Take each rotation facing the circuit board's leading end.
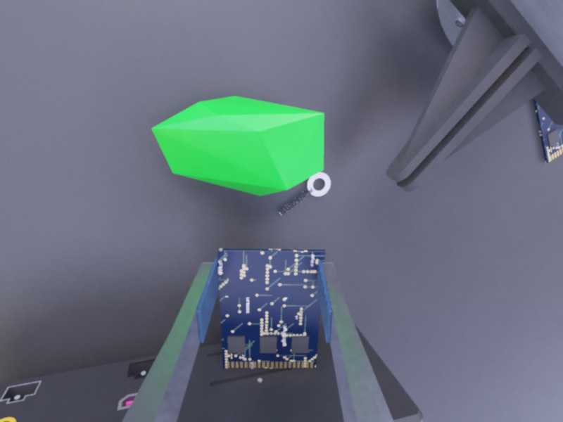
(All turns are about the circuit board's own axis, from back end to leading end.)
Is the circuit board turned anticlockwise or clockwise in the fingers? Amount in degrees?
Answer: 2° clockwise
